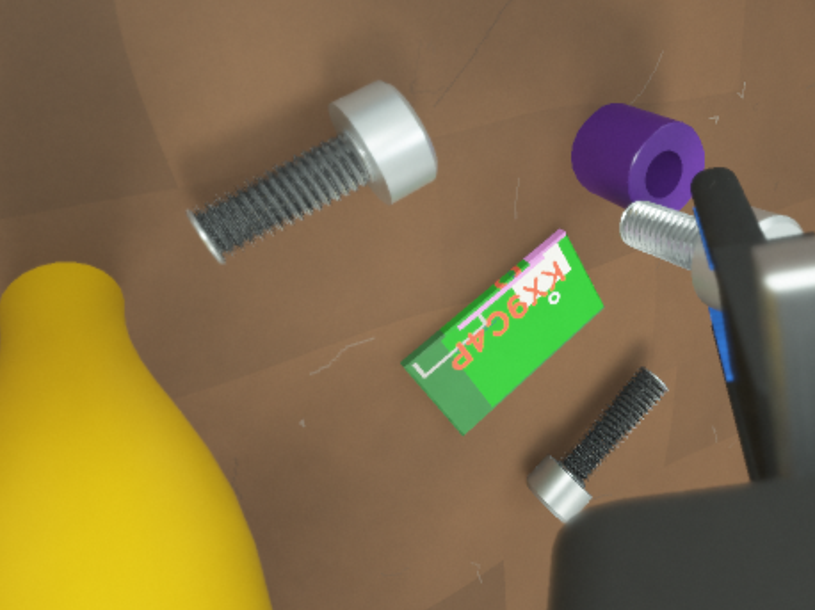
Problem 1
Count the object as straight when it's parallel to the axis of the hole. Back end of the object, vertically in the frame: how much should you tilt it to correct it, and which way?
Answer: 5°, down
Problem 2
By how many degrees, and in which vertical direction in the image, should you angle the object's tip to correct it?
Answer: 5° up
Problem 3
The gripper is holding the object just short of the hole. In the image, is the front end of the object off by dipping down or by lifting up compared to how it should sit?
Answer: down
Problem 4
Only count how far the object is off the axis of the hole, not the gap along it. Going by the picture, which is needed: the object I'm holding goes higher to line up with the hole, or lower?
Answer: higher
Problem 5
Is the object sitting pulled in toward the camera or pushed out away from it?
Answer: Pulled in toward the camera, 2 mm.
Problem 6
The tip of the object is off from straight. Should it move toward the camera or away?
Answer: toward
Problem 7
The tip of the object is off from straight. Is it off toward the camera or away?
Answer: away
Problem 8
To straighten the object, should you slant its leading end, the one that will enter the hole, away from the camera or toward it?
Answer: toward
